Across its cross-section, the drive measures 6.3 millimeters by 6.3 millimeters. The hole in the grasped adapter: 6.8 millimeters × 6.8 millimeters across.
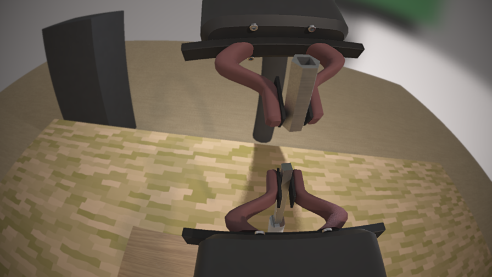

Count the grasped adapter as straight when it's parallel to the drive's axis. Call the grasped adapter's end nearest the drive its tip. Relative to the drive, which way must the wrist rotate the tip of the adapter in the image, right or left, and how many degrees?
Right, 4 degrees
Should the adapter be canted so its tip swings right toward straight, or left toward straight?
Right
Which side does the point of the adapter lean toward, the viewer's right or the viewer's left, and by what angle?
The viewer's left, 4°
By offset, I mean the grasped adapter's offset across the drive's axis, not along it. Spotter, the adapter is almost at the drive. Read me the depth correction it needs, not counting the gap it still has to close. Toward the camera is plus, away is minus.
+2 mm
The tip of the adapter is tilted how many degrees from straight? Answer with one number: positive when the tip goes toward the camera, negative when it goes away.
-13°
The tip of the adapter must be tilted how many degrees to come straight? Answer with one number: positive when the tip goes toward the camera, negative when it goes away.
+13°
